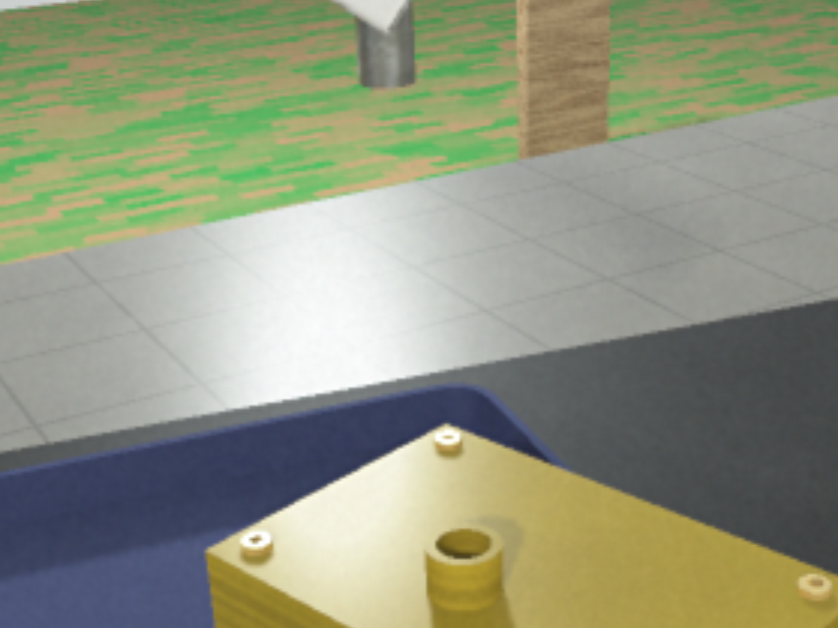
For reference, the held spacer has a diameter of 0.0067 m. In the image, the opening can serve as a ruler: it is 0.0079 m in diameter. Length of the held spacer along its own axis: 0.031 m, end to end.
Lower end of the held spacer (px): [387, 81]
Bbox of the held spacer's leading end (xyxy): [358, 75, 415, 88]
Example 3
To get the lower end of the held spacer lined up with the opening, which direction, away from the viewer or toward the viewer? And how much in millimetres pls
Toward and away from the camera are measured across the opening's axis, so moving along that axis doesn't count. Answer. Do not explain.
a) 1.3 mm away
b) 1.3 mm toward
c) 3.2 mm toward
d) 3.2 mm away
d
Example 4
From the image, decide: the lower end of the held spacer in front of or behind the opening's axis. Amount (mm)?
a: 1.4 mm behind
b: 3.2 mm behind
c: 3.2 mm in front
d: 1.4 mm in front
c
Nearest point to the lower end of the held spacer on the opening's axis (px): [448, 73]
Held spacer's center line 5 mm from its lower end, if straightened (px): [385, 38]
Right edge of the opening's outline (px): [491, 542]
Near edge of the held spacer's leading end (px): [387, 88]
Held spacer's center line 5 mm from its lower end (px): [385, 38]
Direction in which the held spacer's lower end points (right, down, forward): [0.02, 0.90, 0.44]
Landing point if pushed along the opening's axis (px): [412, 558]
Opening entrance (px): [463, 543]
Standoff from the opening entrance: 65.9 mm
